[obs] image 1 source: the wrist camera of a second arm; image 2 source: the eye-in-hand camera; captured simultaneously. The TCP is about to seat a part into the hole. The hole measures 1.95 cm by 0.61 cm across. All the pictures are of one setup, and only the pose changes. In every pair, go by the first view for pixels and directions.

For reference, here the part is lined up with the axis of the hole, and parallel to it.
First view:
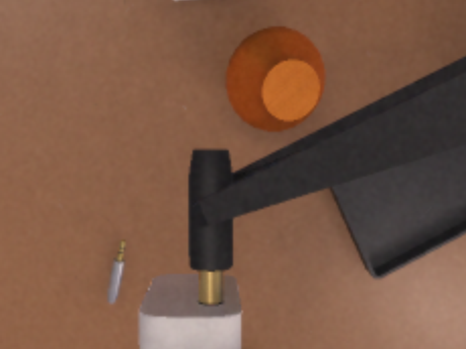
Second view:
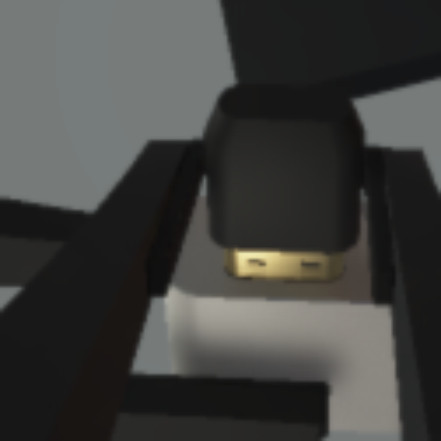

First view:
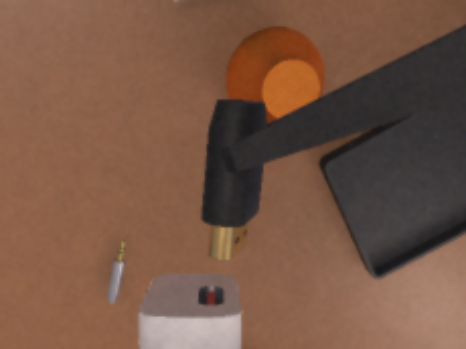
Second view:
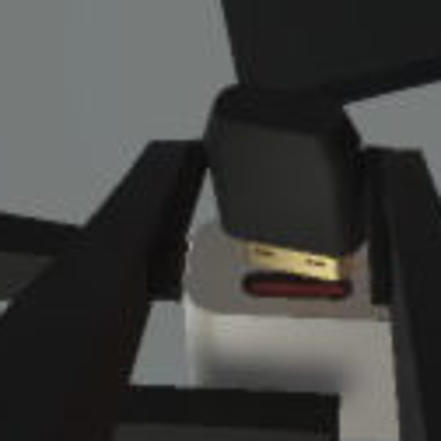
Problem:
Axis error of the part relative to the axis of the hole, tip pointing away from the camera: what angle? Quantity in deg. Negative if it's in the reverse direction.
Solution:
5

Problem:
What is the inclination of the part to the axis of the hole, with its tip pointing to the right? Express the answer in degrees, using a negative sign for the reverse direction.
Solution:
-5

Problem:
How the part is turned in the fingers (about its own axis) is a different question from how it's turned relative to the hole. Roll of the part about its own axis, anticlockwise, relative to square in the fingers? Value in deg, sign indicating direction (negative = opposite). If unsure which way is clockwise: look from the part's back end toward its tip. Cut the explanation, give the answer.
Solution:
-15

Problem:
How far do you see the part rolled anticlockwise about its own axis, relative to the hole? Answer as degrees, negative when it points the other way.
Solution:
-15
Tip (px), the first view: (227, 250)
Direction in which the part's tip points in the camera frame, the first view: [-0.09, 0.95, 0.31]

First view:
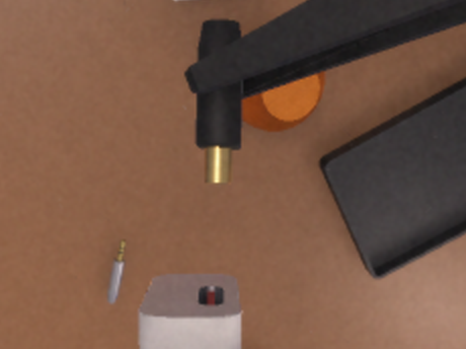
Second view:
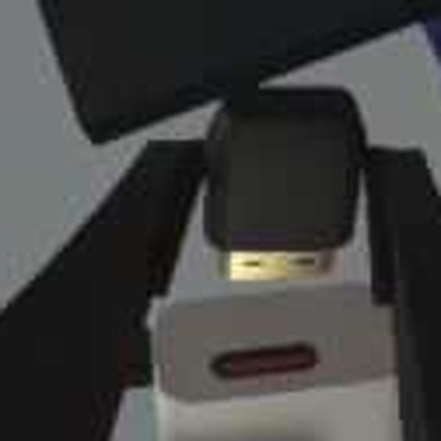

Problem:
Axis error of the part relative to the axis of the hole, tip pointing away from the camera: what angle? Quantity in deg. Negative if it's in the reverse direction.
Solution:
-3

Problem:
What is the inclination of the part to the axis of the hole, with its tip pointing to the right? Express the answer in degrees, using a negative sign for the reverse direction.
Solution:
-1

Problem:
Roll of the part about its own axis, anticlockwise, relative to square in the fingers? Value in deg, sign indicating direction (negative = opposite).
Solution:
9

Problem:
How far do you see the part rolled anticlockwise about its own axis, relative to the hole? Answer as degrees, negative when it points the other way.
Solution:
-3
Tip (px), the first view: (218, 183)
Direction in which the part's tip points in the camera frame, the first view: [-0.02, 0.99, 0.17]
